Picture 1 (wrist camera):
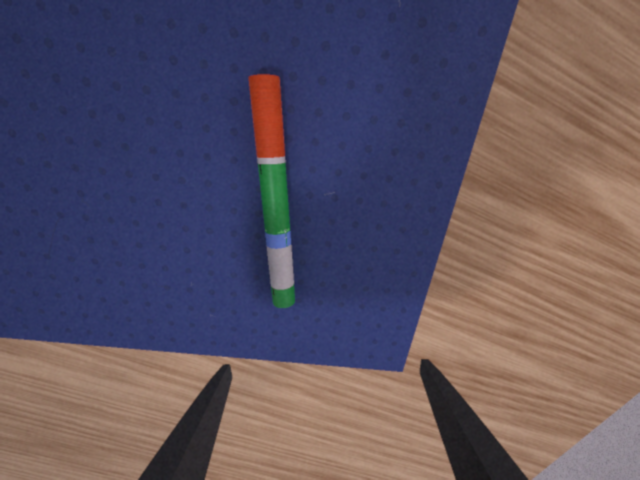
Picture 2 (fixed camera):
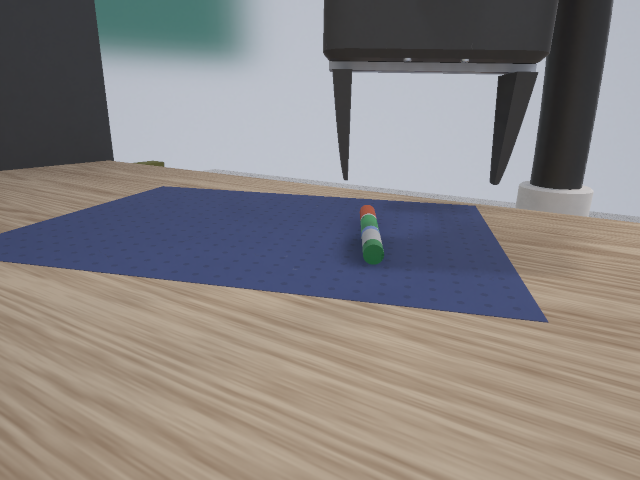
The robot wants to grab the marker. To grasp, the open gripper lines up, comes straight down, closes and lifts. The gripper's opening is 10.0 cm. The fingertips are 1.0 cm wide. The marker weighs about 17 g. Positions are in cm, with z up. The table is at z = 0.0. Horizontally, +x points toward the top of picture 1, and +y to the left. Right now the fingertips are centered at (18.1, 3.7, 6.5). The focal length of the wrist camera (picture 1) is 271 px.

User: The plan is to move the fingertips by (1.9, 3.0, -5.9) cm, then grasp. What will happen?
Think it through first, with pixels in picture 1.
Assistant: Open fingertips: (210, 282) and (351, 277)
Their height above the table: 0.6 cm
Way in: clear.
The fingers overlap it by 1.0 cm from their tips.
Width at the pads: 1.5 cm
Once gripped, the pads press on it head-on.
Weight: about 17 g
Center of mass: (275, 206), 5.4 cm horizontally from the middle of where it's gripped
The pads can hold that.
Answer: It's held firmly, and lifts cleanly.
